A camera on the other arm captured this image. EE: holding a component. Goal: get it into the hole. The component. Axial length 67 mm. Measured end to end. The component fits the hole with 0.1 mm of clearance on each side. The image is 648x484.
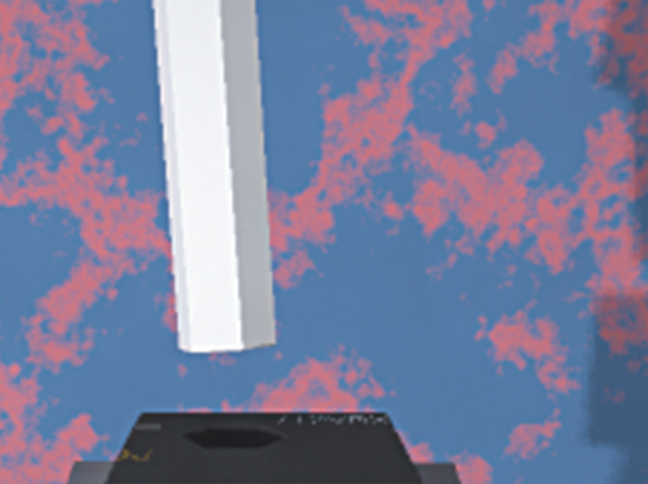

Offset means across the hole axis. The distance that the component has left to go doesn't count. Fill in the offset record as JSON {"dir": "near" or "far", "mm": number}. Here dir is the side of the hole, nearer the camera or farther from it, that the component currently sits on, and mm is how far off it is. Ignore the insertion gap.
{"dir": "far", "mm": 3.2}
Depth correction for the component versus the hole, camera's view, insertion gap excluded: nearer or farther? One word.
nearer
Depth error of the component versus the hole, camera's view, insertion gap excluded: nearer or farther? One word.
farther
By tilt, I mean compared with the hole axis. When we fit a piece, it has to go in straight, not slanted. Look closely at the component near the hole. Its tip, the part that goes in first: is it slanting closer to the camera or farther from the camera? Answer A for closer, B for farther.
A
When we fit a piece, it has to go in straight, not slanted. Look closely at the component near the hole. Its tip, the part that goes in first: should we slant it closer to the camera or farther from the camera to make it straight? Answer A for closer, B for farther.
B
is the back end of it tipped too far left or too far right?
left
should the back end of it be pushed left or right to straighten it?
right
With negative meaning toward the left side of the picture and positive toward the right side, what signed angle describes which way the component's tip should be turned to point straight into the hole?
-3°
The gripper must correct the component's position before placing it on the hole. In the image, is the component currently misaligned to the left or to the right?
To the left
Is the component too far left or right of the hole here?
left
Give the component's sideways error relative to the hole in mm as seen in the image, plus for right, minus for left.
-0.8 mm
